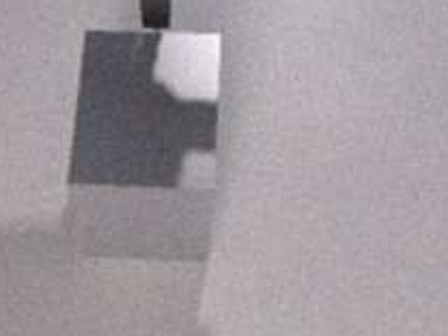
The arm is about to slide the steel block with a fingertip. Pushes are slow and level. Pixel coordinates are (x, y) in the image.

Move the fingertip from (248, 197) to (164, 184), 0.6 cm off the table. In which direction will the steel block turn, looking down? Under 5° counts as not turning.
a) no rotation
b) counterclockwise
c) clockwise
a
